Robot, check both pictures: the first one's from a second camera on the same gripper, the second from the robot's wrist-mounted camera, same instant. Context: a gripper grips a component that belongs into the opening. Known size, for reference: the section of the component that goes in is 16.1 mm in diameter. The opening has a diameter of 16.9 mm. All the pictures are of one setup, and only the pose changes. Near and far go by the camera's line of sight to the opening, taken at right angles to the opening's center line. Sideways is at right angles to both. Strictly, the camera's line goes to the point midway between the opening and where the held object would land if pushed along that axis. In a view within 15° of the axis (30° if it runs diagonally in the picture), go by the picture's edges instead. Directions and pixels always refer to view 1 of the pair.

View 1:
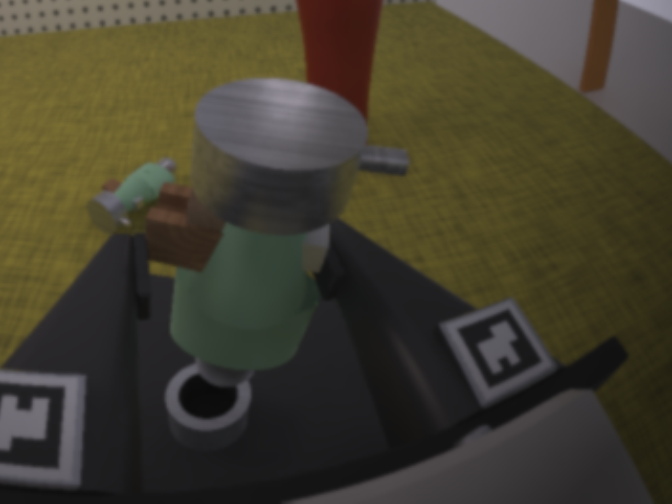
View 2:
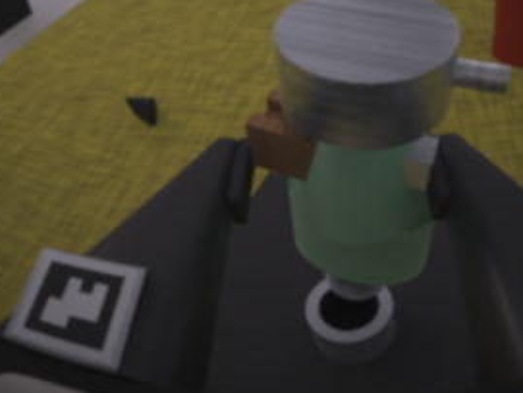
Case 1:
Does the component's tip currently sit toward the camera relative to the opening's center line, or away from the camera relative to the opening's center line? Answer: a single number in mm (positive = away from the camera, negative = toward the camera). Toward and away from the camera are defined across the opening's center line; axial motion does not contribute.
-2
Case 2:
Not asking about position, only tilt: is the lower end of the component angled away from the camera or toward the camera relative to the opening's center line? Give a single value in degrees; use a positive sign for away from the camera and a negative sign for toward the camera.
3
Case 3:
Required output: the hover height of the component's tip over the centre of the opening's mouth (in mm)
20 mm

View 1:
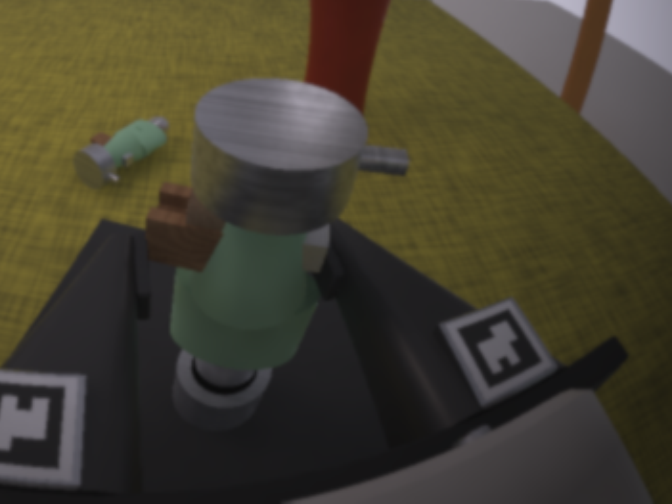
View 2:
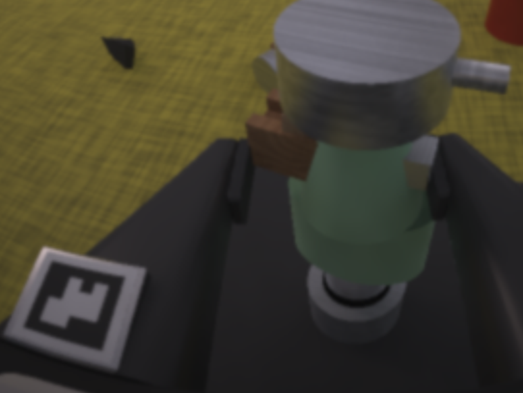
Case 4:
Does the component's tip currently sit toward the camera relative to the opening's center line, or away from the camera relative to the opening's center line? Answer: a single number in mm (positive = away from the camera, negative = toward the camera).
0
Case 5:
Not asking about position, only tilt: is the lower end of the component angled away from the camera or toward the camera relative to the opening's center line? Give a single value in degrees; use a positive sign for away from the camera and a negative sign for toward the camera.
0
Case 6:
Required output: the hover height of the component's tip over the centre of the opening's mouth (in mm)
0 mm

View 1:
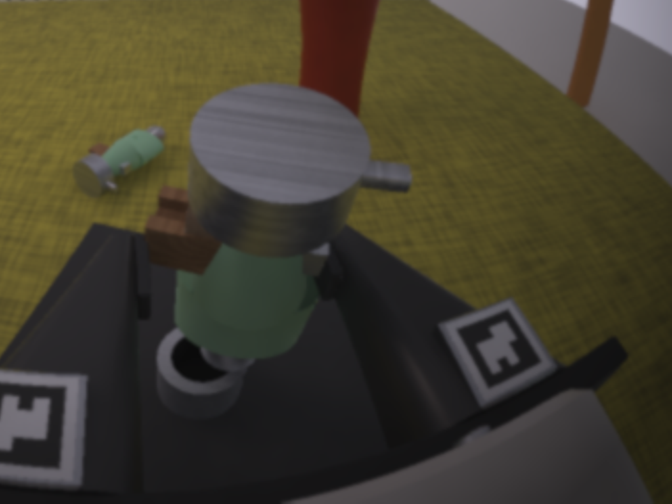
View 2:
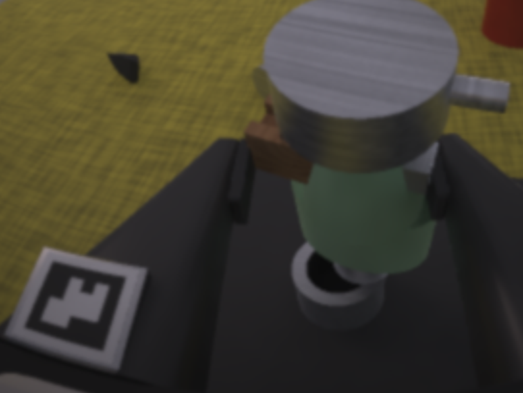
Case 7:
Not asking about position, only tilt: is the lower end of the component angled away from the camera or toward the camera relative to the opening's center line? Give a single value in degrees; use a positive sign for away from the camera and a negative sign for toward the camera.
8
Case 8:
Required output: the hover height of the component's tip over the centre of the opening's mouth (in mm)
3 mm

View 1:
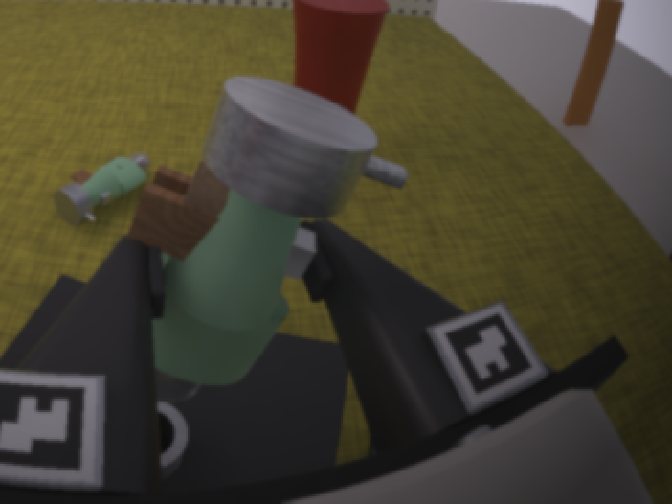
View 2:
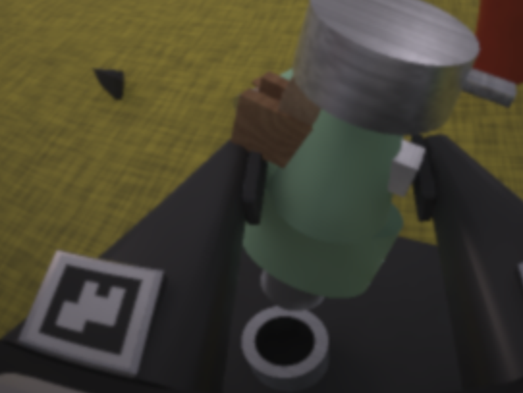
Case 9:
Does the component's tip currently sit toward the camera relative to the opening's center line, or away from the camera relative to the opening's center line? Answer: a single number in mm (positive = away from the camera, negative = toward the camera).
3
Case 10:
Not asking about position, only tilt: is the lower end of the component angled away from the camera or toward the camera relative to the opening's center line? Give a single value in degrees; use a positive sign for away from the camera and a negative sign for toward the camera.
-8
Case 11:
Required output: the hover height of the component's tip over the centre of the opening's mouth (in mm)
31 mm

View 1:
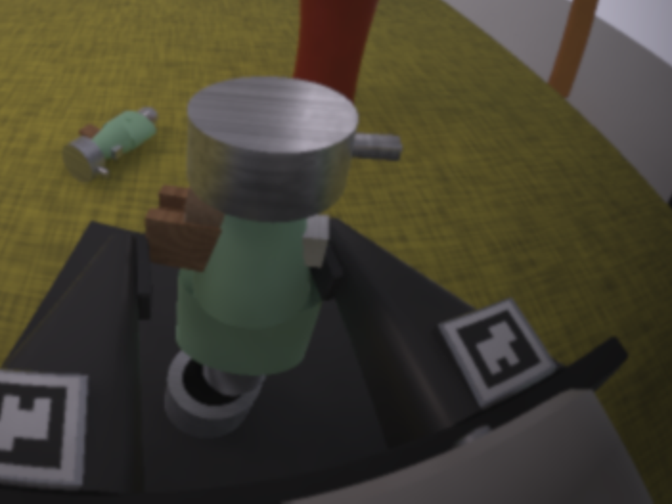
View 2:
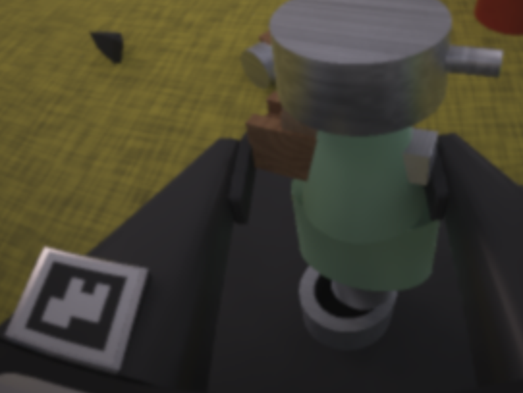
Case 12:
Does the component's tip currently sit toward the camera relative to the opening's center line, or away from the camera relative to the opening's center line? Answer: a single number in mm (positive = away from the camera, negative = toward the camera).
0
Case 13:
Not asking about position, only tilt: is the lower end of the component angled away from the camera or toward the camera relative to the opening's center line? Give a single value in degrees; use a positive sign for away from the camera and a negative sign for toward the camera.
-6
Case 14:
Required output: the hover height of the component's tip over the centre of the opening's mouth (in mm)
4 mm
